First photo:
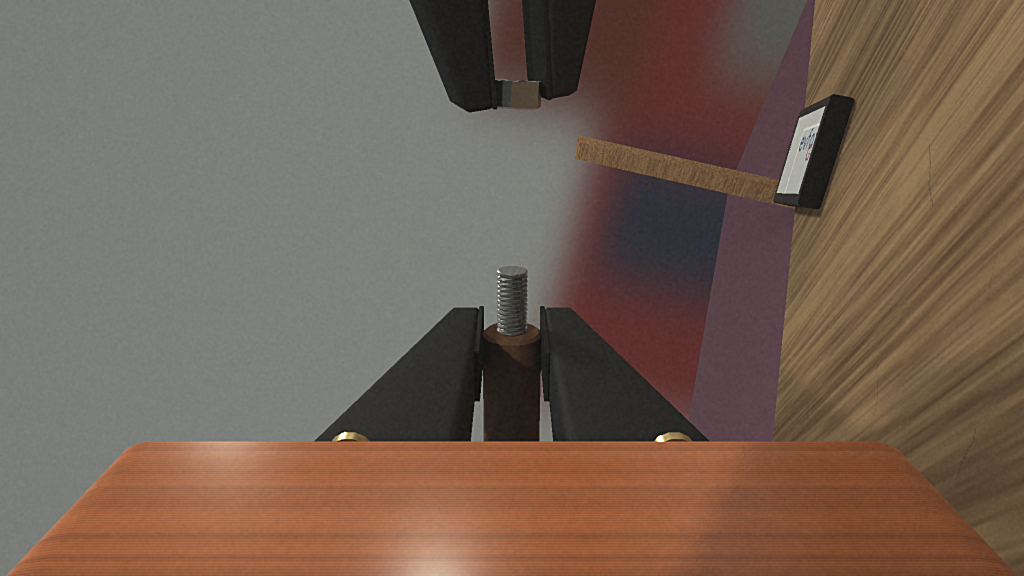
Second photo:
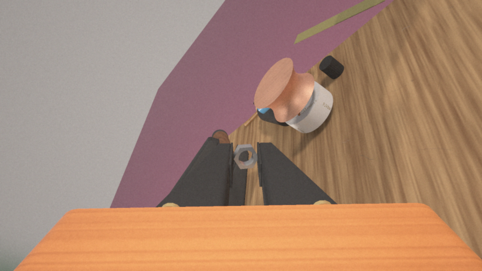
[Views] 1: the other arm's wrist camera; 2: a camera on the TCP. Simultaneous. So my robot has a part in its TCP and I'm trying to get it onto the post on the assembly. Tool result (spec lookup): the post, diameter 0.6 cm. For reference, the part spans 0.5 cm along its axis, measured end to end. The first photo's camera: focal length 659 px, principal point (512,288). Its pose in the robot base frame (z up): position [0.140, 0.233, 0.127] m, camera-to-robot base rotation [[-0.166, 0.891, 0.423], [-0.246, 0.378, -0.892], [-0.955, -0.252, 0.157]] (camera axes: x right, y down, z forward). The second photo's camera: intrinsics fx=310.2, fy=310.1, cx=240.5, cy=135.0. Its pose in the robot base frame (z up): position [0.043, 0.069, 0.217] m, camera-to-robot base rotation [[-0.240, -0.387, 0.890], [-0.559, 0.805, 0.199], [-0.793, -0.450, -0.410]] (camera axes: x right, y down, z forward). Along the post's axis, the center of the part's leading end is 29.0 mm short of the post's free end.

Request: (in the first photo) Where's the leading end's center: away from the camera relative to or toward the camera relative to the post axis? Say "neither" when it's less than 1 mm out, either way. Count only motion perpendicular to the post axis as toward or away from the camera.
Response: Away

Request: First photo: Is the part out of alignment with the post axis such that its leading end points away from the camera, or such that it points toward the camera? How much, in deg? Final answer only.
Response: 0 degrees

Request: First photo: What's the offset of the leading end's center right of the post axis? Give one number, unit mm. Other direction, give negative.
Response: 0

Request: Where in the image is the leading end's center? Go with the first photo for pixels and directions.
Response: (515,107)

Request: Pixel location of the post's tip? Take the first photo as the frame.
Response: (512,270)

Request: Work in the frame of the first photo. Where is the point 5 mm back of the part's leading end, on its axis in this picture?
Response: (516,81)

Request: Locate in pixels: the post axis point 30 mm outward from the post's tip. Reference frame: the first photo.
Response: (513,106)

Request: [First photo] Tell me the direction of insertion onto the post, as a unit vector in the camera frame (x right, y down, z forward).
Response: [0.00, 0.95, 0.32]

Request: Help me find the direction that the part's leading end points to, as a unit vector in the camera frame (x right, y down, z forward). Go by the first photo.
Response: [-0.04, 0.95, 0.32]

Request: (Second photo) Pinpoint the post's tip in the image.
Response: (227,163)

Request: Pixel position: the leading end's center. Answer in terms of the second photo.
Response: (244,154)

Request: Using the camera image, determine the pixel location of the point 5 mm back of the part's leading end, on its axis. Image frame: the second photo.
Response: (246,158)

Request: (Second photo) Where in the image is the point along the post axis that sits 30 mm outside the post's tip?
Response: (232,185)

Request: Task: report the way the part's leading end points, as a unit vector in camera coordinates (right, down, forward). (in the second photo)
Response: [-0.17, -0.25, 0.95]

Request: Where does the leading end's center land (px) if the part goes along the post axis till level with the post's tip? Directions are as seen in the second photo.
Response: (236,138)

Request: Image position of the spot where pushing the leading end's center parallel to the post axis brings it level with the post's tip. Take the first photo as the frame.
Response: (514,249)
